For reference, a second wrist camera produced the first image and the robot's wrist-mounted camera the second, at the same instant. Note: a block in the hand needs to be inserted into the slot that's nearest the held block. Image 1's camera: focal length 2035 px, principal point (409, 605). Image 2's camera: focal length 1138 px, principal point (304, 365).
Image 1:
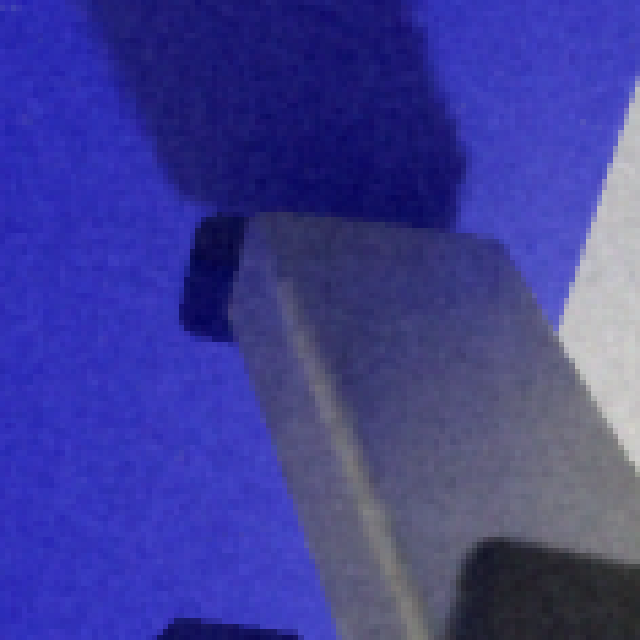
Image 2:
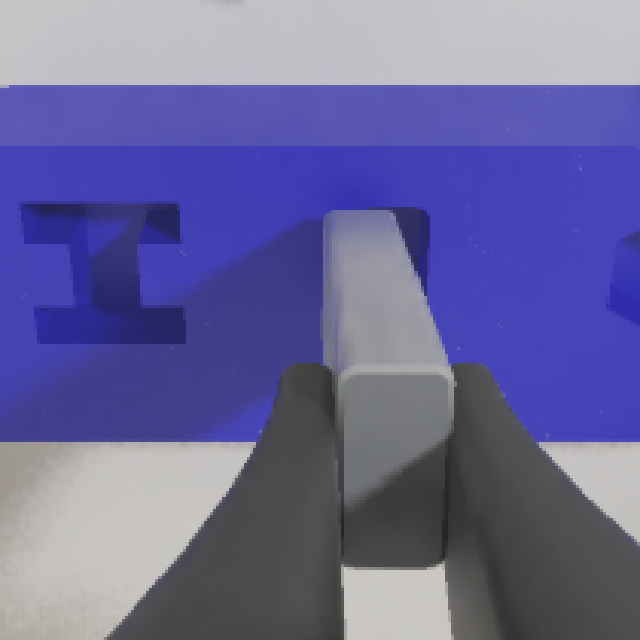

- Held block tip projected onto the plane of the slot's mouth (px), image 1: (359, 243)
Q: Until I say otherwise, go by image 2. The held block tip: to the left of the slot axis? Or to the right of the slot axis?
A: Left
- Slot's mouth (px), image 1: (318, 295)
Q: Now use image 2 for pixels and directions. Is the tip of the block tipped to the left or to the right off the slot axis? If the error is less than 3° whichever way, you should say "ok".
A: ok
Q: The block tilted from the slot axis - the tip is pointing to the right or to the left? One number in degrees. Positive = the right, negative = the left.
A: -2
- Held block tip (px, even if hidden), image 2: (358, 280)
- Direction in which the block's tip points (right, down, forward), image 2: [-0.01, -0.34, 0.94]
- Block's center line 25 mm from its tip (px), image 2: (367, 327)
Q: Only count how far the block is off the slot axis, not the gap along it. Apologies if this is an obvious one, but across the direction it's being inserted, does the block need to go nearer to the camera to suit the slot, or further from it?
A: further
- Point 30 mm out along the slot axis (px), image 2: (403, 357)
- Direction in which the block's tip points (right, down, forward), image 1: [-0.24, -0.60, 0.76]
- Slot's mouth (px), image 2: (390, 275)
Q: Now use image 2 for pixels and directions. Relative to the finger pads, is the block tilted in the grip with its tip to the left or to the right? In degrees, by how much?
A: 0°
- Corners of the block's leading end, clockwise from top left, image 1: (255, 212), (500, 241), (469, 344), (232, 321)
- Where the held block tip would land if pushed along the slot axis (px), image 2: (356, 261)
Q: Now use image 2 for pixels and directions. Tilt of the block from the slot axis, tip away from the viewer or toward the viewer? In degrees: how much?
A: Away, 8°
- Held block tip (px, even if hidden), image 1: (366, 281)
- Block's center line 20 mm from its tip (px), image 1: (422, 401)
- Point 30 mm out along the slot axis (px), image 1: (343, 468)
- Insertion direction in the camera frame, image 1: [-0.10, -0.58, 0.81]
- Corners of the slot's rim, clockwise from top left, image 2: (354, 207), (431, 207), (423, 338), (351, 338)
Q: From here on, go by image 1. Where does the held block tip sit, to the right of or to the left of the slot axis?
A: Right
